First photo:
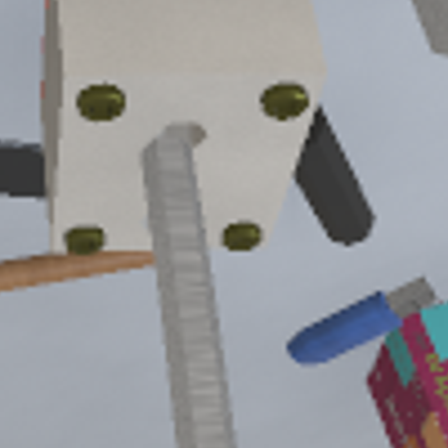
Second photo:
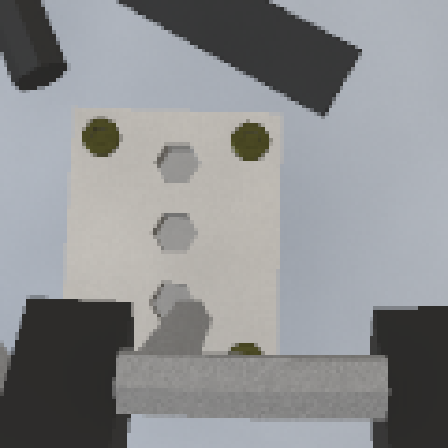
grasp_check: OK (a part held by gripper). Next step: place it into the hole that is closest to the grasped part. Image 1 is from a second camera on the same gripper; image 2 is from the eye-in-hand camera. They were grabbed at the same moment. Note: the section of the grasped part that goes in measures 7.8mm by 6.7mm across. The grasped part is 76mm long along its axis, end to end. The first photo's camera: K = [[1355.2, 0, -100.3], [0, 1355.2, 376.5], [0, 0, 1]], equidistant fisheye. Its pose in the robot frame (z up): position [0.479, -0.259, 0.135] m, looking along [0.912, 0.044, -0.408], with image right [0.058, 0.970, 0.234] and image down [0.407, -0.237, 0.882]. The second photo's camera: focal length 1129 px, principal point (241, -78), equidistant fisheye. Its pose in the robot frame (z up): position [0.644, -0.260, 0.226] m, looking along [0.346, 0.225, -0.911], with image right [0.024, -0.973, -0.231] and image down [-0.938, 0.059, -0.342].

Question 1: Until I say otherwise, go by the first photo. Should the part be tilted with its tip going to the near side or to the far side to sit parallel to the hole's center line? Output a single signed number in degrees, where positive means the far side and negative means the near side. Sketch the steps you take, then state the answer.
If it were straight, the part would be seen about 57° from end-on
It's seen about 51° from end-on
Its back end leans 57 - 51 = 6° to the near side, so its tip points to the far side
So: -6
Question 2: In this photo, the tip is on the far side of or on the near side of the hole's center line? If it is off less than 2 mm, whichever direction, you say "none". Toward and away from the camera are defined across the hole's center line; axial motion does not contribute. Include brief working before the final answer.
Tip at (165, 149), hole at (182, 136)
Gap along the axis ≈ 4.1 mm
Pushed straight in, it lands at (162, 126)
Its miss has a component of 12.4 px to the near side
Scale that way ≈ 3.73 px/mm
Offset = 12.4 / 3.73 = 3.3 mm
So: near side
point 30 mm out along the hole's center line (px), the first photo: (204, 315)
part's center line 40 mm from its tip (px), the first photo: (199, 388)
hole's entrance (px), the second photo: (172, 302)
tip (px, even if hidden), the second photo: (189, 318)
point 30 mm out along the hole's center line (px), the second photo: (160, 299)
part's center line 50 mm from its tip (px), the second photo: (168, 357)
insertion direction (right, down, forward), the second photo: [0.00, 0.35, 0.94]
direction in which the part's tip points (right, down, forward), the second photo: [0.01, 0.25, 0.97]
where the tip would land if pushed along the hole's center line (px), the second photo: (190, 319)
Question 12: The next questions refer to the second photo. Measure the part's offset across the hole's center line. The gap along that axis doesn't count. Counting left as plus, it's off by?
-3.2 mm
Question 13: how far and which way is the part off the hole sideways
3.2 mm right
